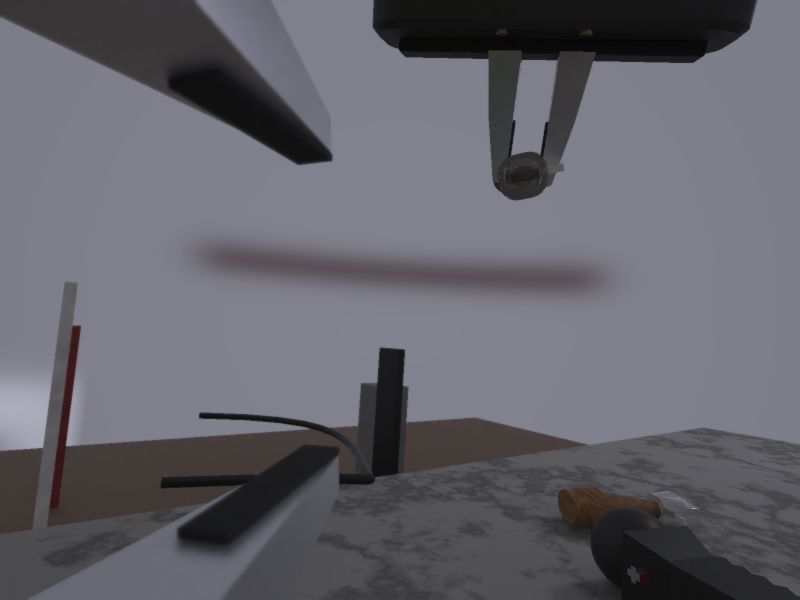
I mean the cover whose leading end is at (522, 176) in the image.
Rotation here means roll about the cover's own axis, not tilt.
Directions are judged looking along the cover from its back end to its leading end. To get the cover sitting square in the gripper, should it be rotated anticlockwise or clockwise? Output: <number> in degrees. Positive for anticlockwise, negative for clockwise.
17
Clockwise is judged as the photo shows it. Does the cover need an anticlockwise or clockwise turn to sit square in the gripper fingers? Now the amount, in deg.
Clockwise, 17 degrees
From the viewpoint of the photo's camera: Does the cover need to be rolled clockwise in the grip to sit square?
Yes
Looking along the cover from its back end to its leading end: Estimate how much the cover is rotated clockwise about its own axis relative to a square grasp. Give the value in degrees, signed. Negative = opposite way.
17
